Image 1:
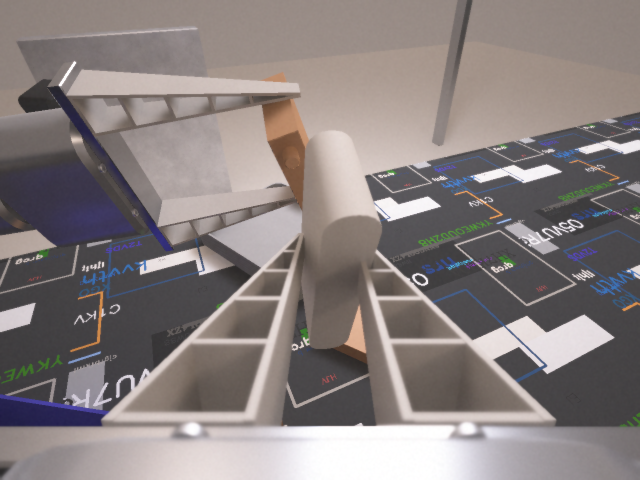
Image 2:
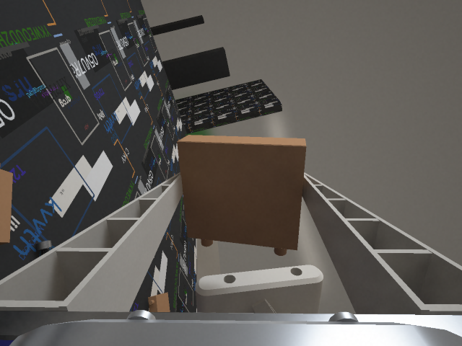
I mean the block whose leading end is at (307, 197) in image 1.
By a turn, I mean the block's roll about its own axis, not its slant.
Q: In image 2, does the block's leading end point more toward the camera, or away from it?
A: Away
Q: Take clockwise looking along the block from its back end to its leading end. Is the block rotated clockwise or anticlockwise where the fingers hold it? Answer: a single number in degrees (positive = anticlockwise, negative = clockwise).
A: -11
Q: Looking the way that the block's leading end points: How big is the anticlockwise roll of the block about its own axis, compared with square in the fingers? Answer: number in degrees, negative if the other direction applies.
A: -11
